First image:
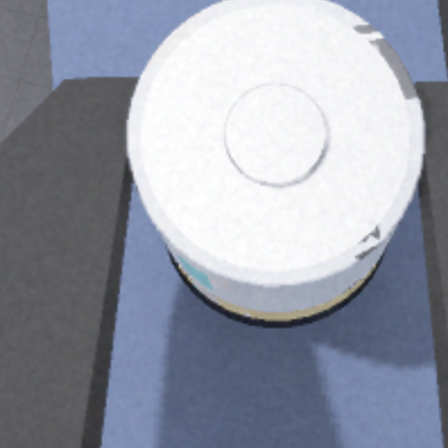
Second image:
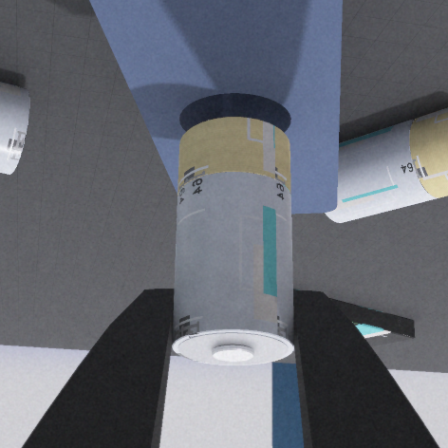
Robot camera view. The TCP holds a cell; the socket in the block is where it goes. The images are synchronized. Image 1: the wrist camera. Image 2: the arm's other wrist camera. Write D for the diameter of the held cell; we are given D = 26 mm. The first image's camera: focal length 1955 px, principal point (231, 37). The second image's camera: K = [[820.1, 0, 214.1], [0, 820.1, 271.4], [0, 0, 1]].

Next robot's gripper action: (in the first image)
Tilt the cell's rear end 5° up in the image, pivoting on its tip. Then slide it straight in.
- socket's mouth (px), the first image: (276, 213)
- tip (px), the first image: (276, 203)
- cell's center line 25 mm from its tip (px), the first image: (276, 174)
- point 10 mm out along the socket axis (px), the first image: (276, 195)
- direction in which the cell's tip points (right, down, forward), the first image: [0.02, 0.20, 0.98]
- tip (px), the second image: (234, 145)
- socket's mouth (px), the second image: (235, 121)
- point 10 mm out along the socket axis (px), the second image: (234, 159)
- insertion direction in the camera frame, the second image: [0.02, -0.96, 0.30]
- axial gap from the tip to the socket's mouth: 6.6 mm
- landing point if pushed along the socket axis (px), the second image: (235, 120)
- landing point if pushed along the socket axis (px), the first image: (276, 215)
